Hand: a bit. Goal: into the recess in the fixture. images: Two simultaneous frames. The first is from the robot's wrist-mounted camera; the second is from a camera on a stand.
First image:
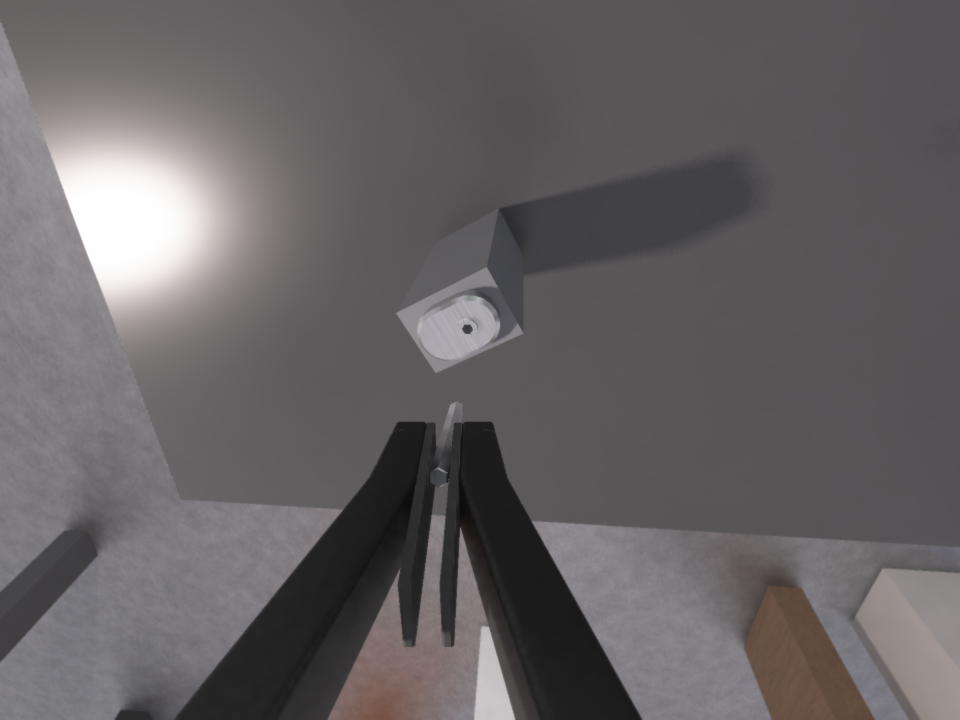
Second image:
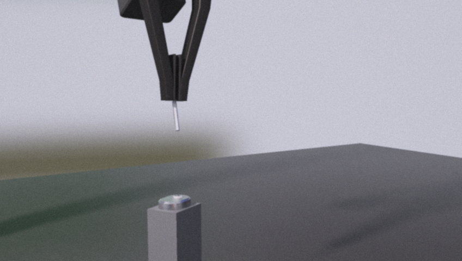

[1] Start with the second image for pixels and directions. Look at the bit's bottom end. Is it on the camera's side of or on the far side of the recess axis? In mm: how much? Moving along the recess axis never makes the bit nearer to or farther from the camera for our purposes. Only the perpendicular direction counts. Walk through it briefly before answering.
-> The second image: tip at (177, 130), recess at (177, 195)
The first image: tip at (456, 408), recess at (467, 329)
Let g be the gap along the axis, d the offset away from the second image's camera, and s the offset to the right in the second image
s ≈ 0.8 mm
In the second image it looks 52.5 mm out along the axis: 0.98 g + 0.22 d = 52.5
In the first image it looks 19.4 mm out along the axis: 0.43 g - 0.87 d + 0.23 s = 19.4
Solving: g = 52.7 mm, d = 4.0 mm
So: 4.0 mm to the far side
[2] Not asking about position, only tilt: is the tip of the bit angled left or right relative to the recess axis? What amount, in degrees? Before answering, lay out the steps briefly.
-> Tip at (177, 130)
20 mm back along its center line: (174, 106)
If it were straight, that would be at (177, 106)
The difference has a component of 2.4 px left
At about 1.23 px/mm, that's 2.4 / 1.23 = 2.0 mm
Its rear end leans asin(2.0 / 20) = 6° that way, so its tip points right
So: 6 degrees right
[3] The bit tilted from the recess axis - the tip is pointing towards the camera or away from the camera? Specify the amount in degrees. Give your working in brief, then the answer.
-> If it were straight, the bit would be seen about 84° from end-on
It's seen about 100° from end-on
Its rear end leans 100 - 84 = 16° away from the camera, so its tip points towards the camera
So: 16 degrees towards
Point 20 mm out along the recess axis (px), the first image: (461, 356)
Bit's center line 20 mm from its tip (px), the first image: (449, 436)
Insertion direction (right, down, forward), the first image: [0.08, -0.48, 0.88]
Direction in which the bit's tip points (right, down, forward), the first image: [0.03, -0.20, 0.98]
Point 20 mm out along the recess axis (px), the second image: (177, 171)
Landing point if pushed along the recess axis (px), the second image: (178, 194)
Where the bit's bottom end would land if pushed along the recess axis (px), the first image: (475, 320)
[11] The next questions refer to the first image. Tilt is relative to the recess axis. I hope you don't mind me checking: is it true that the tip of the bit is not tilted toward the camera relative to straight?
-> Yes
